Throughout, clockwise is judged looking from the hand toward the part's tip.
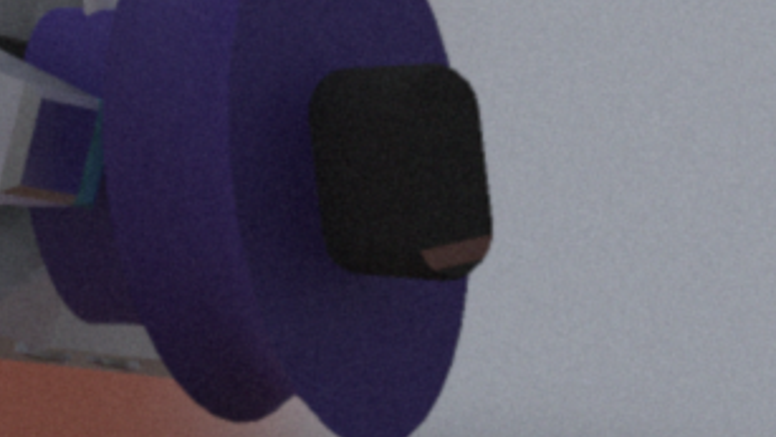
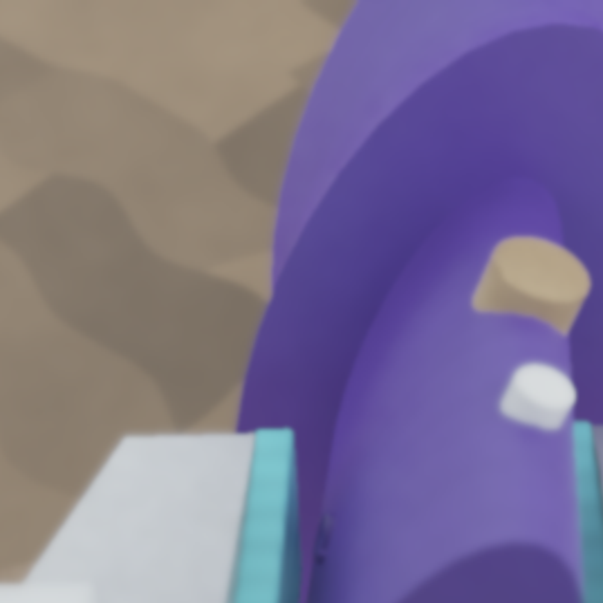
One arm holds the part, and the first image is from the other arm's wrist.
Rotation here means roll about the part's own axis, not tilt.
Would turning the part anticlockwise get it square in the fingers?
yes
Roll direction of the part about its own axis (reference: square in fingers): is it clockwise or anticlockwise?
clockwise
